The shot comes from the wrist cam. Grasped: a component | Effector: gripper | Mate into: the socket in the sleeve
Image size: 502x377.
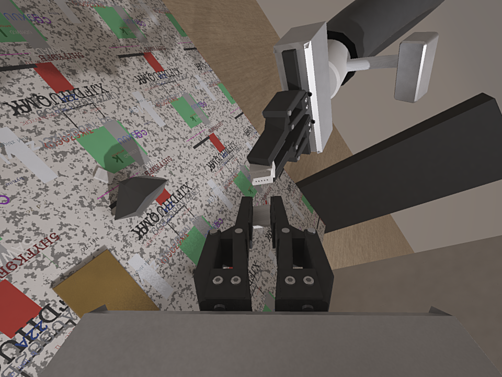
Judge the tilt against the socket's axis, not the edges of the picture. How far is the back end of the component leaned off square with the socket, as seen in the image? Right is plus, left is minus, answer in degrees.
4°
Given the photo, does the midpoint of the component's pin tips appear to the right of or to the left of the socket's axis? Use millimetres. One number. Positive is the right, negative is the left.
1
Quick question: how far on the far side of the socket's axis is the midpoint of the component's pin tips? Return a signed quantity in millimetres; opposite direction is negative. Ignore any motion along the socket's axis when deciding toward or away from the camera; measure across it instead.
3
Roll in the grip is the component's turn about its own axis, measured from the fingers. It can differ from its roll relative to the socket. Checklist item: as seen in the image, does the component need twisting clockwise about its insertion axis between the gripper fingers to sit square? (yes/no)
Yes
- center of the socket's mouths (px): (261, 180)
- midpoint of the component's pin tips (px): (261, 201)
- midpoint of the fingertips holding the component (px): (261, 208)
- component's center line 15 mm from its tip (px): (261, 215)
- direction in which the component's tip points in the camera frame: [0.02, -0.73, 0.68]
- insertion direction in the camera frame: [0.08, -0.73, 0.68]
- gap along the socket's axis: 21 mm
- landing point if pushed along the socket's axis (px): (262, 183)
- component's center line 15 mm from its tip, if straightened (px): (260, 215)
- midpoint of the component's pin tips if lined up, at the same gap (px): (260, 198)
